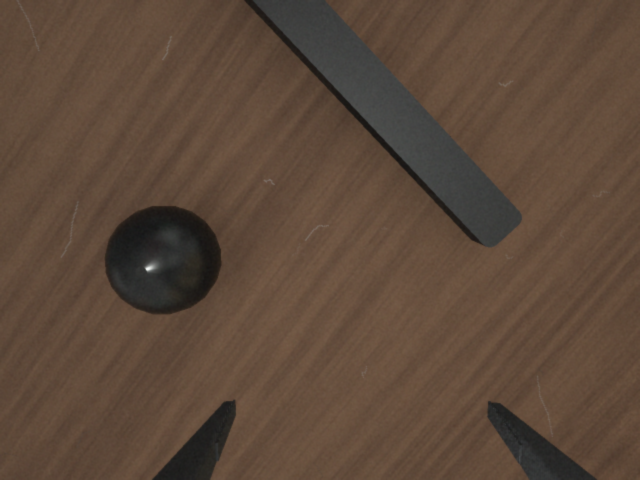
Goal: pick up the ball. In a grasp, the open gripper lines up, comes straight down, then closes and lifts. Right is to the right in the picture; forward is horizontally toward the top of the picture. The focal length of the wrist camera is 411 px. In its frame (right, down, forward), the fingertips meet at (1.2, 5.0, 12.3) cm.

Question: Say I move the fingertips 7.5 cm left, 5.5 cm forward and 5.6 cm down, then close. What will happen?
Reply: A finger catches its edge, and pushes it aside.

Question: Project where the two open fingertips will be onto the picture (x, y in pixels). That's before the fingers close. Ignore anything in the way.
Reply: (82, 209) and (261, 209)

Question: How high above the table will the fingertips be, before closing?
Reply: 1.2 cm
